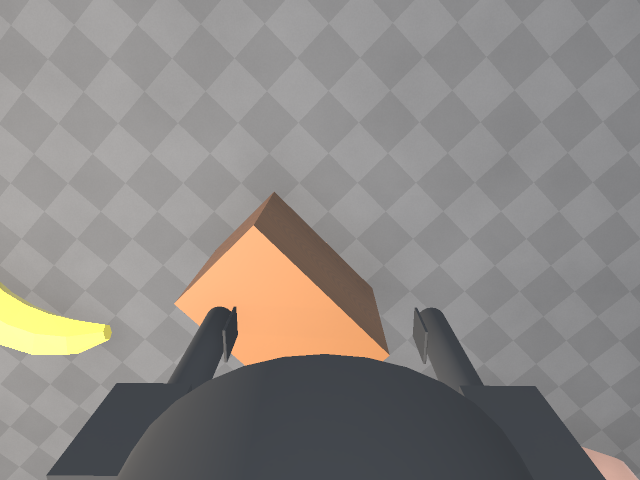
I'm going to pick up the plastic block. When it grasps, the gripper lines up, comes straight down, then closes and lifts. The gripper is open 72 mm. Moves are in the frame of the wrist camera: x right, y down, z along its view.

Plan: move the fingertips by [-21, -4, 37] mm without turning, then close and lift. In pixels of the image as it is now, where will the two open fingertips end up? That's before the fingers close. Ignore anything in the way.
[208, 298] and [354, 299]

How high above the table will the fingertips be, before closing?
39 mm

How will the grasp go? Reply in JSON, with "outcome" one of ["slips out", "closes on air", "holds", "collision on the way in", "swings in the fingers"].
{"outcome": "collision on the way in"}

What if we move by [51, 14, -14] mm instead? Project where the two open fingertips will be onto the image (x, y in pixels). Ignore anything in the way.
[363, 363] and [555, 364]

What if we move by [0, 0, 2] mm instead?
[238, 319] and [412, 320]

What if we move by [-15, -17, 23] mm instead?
[214, 274] and [370, 275]

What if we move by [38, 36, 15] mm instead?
[330, 396] and [493, 397]
